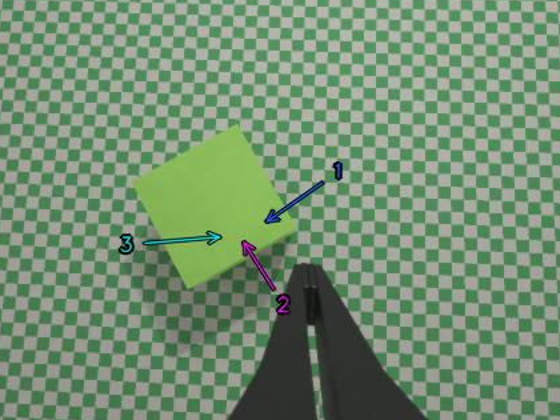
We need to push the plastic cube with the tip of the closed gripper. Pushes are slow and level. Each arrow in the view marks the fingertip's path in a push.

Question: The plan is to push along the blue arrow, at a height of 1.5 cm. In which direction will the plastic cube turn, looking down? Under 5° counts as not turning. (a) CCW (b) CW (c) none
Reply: b
